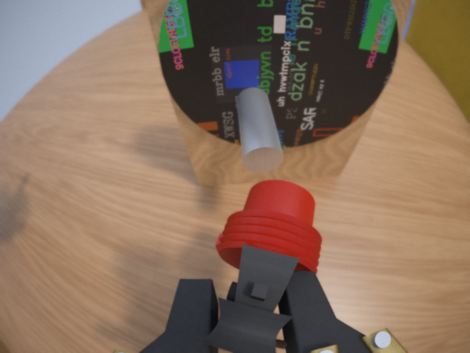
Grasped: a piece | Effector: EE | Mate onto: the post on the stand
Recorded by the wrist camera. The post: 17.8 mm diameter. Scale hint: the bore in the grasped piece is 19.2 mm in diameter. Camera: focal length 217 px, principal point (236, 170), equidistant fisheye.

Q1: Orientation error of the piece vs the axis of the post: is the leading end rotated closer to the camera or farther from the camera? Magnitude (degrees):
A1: 9° farther
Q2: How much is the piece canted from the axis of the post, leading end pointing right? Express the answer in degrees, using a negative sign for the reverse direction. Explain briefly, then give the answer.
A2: Leading end at (281, 201)
50 mm back along its center line: (243, 334)
If it were straight, that would be at (300, 336)
The difference has a component of 54.7 px left
At about 3.27 px/mm, that's 54.7 / 3.27 = 16.7 mm
Its rear end leans asin(16.7 / 50) = 20° that way, so its leading end points right
Answer: 20
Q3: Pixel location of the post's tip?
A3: (263, 160)
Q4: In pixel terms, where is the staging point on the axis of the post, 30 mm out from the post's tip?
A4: (273, 226)
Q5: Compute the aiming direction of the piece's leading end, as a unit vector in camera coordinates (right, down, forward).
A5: [0.31, -0.73, 0.61]
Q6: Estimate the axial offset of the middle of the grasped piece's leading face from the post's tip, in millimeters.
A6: 19.9
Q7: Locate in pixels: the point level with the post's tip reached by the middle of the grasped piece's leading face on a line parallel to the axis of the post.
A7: (274, 160)
